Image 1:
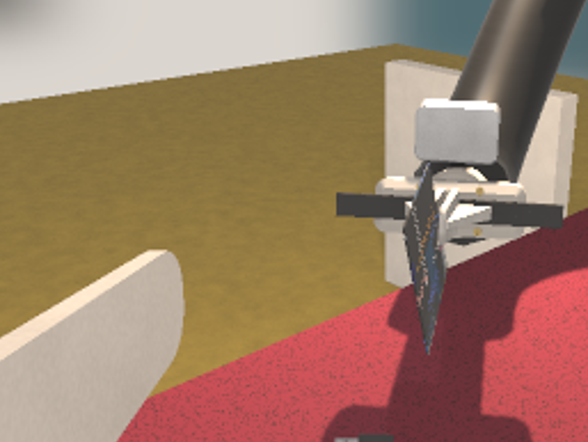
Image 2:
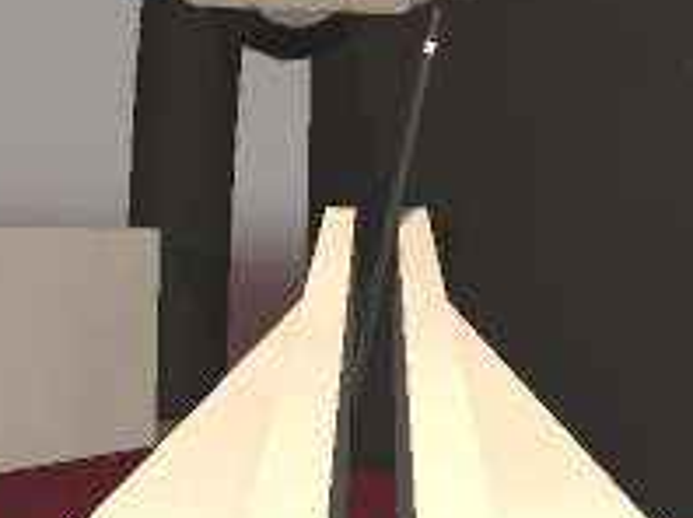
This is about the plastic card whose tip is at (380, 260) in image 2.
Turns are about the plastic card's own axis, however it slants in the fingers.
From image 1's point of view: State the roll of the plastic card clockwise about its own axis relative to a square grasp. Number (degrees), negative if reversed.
-11
